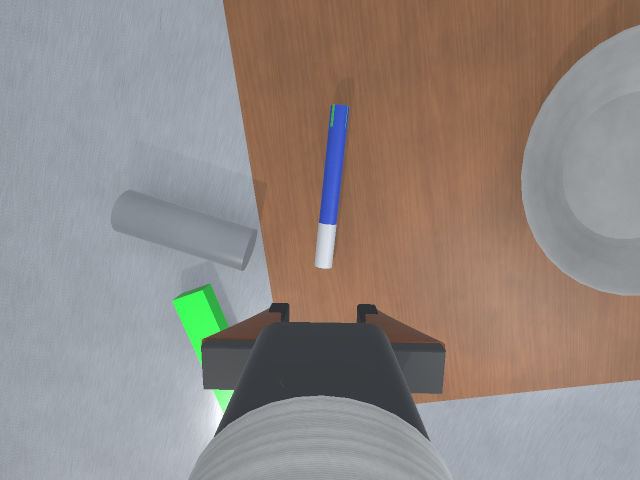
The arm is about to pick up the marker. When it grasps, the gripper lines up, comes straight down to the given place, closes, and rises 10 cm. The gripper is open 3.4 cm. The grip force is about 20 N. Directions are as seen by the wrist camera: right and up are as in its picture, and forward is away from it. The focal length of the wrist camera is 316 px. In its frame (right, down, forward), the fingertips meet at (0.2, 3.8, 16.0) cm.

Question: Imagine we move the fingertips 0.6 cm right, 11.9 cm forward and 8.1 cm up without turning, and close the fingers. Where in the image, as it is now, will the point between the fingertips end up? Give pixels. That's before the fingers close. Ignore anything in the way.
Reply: (328, 190)

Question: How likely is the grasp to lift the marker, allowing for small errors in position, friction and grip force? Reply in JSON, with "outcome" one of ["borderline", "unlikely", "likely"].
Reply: {"outcome": "borderline"}

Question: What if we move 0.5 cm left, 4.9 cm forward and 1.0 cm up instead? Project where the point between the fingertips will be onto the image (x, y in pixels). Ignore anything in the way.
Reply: (315, 281)

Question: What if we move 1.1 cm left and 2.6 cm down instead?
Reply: (301, 365)
